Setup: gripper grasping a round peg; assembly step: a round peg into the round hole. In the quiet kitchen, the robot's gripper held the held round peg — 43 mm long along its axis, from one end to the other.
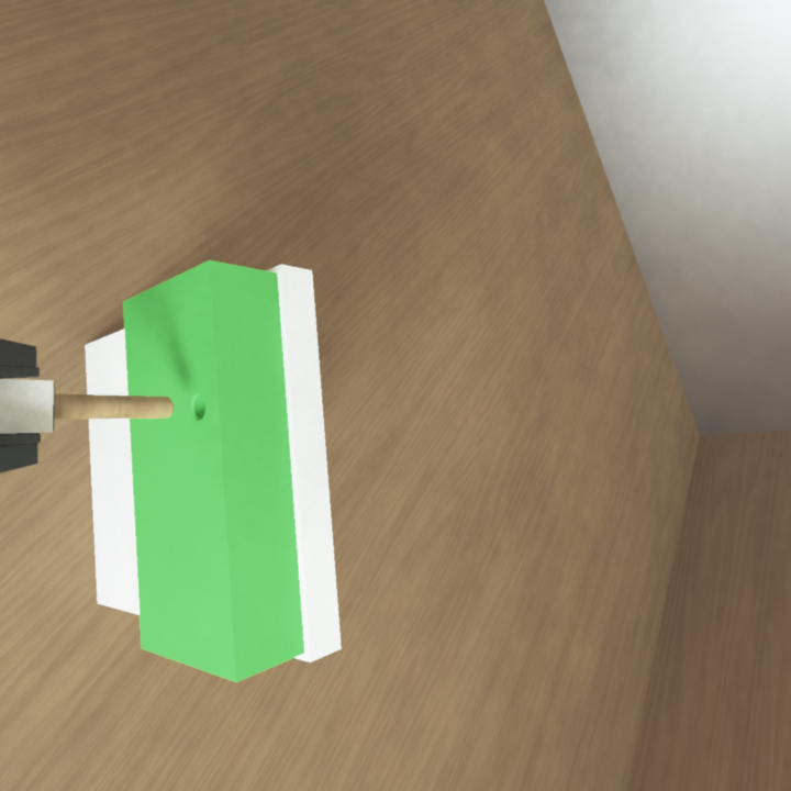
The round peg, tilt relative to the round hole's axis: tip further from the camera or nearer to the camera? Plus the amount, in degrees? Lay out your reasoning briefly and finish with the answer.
If it were straight, the round peg would be seen about 62° from end-on
It's seen about 59° from end-on
Its rear end leans 62 - 59 = 3° nearer to the camera, so its tip points further from the camera
Final answer: Further, 3°
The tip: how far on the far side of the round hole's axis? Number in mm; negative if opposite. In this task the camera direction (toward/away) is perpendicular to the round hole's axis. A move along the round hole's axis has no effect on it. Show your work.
Tip at x=169, y=407, round hole at x=198, y=407
Gap along the axis ≈ 6.6 mm
Pushed straight in, it lands at x=198, y=406
Its miss has a component of 0.3 px nearer to the camera
Scale that way ≈ 2.43 px/mm
Offset = 0.3 / 2.43 = 0.1 mm
Final answer: -0.1
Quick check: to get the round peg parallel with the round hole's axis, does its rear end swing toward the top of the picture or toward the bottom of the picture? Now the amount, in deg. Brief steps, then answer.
Tip at x=169, y=407
30 mm back along its center line: x=10, y=406
If it were straight, that would be at x=6, y=410
The difference has a component of 3.6 px toward the top of the picture
At about 5.8 px/mm, that's 3.6 / 5.8 = 0.6 mm
Its rear end leans asin(0.6 / 30) = 1° that way, so its tip points toward the bottom of the picture
Final answer: Down, 1°
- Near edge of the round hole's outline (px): x=204, y=407
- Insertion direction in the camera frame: [0.66, 0.00, 0.75]
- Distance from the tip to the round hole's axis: 0.2 mm
